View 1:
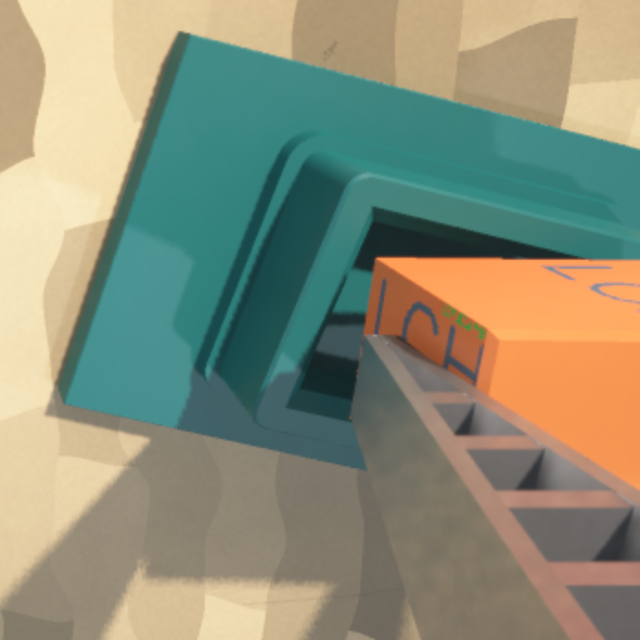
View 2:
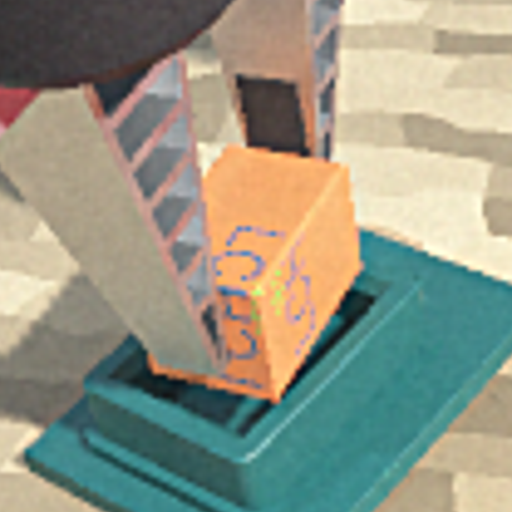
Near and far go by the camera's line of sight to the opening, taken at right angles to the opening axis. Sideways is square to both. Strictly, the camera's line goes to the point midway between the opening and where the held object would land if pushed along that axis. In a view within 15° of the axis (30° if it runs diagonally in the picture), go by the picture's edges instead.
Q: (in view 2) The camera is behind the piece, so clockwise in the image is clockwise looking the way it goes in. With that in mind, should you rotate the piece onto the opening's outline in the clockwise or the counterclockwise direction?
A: Rotate it in the clockwise direction.
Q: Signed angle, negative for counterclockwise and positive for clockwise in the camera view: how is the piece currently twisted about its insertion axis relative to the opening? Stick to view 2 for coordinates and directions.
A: -14°
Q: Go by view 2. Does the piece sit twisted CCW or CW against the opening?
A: It sits twisted 14° CCW.
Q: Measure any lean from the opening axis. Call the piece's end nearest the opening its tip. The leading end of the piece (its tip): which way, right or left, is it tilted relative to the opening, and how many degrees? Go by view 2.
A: Left, 3°
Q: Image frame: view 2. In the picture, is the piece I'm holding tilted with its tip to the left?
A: Yes
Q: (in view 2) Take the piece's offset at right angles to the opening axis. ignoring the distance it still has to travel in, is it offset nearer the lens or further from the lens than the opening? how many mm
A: nearer the lens, 1.5 mm
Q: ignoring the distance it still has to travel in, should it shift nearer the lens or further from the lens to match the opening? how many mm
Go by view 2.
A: further from the lens, 1.5 mm
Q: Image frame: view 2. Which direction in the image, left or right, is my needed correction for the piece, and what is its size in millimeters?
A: Left, 1.4 mm
